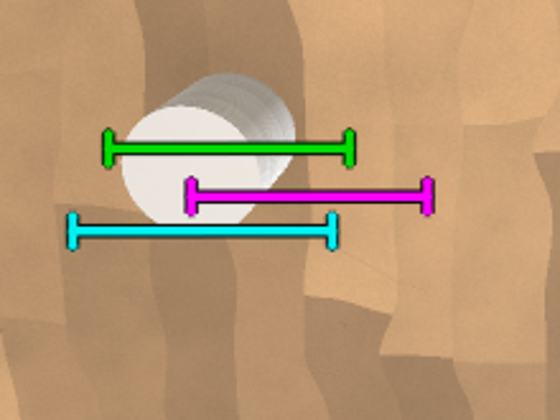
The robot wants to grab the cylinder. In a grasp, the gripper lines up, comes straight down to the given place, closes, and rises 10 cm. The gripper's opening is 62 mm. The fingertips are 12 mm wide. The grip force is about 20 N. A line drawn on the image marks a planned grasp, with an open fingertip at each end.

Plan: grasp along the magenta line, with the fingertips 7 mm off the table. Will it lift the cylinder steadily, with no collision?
No.
